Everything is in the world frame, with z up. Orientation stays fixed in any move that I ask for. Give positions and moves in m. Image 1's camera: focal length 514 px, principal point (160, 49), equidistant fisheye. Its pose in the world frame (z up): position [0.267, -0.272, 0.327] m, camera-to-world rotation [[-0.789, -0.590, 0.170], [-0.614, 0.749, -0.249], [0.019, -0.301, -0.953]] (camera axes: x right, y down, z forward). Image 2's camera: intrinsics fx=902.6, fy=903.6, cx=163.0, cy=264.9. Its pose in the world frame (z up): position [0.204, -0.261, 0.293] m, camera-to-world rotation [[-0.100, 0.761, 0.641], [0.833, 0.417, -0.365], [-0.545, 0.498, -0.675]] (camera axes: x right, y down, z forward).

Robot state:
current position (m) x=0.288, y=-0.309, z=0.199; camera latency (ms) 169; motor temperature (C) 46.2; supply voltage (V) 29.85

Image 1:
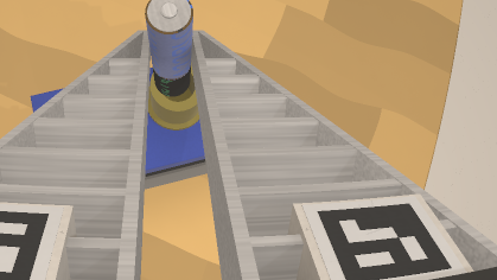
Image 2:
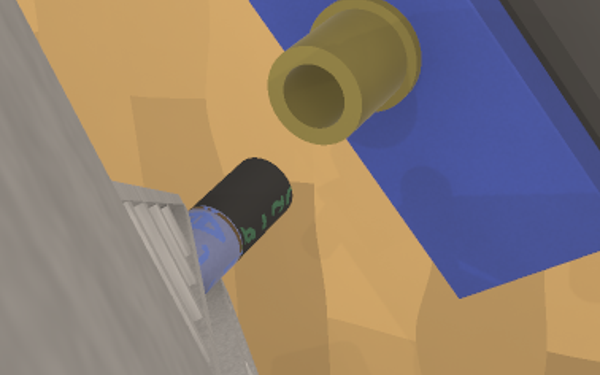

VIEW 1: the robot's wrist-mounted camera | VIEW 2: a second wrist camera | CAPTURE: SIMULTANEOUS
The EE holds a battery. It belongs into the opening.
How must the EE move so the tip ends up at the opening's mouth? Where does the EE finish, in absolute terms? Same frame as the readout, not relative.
x=0.290, y=-0.317, z=0.165
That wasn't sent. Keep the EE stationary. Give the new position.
x=0.288, y=-0.309, z=0.199
